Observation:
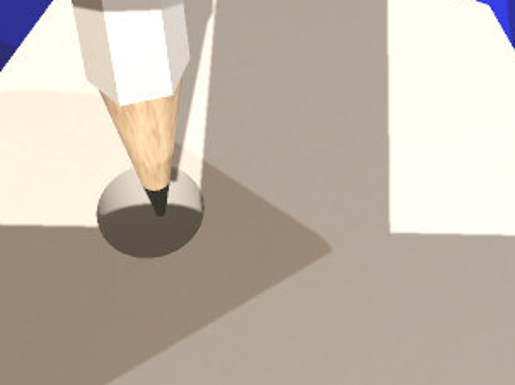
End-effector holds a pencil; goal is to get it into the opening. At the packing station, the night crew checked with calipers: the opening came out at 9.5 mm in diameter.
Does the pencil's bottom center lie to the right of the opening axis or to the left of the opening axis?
Right
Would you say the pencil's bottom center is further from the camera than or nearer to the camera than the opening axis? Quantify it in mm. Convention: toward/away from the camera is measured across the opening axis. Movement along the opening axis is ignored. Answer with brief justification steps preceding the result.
Bottom at [160, 212], opening at [150, 209]
Gap along the axis ≈ 7.1 mm
Pushed straight in, it lands at [167, 254]
Its miss has a component of 46.7 px nearer to the camera
Scale that way ≈ 10.05 px/mm
Offset = 46.7 / 10.05 = 4.6 mm
Final answer: Nearer, 4.6 mm
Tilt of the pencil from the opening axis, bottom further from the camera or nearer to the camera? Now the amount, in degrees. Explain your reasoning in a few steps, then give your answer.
If it were straight, the pencil would be seen about 31° from end-on
It's seen about 40° from end-on
Its top leans 40 - 31 = 9° further from the camera, so its bottom points nearer to the camera
Final answer: Nearer, 9°
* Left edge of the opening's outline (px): [96, 219]
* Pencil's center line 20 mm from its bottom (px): [133, 38]
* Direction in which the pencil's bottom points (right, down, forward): [0.04, 0.77, 0.64]
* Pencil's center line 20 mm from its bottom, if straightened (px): [138, 71]
